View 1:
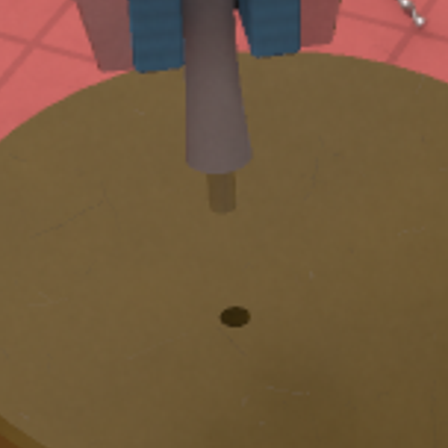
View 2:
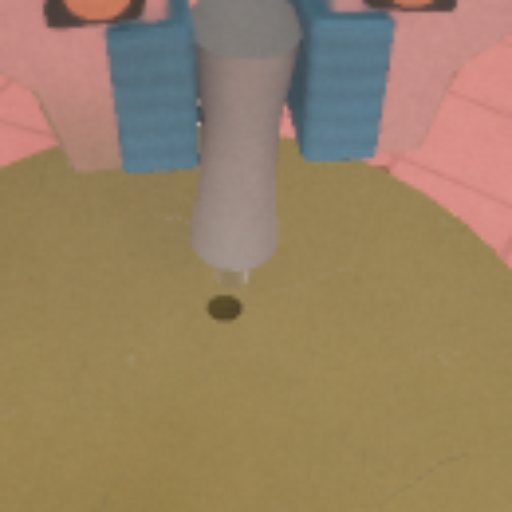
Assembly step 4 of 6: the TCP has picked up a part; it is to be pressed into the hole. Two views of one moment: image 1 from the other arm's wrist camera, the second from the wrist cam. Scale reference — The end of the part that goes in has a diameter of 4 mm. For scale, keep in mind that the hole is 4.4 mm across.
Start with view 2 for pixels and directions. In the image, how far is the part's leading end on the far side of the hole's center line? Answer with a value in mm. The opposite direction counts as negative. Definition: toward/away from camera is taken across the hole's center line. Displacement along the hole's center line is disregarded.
-6.2

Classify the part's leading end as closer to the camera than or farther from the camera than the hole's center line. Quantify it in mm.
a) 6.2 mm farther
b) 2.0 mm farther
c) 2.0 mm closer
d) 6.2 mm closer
d

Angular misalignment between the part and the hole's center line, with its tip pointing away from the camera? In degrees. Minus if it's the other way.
6.9

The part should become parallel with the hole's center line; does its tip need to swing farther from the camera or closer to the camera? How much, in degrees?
closer, 6.9 degrees
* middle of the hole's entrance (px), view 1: [235, 317]
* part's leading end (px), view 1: [223, 206]
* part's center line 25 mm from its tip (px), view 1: [208, 28]
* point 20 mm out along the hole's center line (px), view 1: [229, 198]
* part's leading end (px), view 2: [231, 273]
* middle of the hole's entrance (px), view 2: [224, 307]
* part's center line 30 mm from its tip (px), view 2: [242, 87]
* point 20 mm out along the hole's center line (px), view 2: [224, 198]
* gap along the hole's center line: 14.1 mm
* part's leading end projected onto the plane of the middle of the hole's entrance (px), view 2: [230, 346]
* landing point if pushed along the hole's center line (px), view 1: [227, 288]
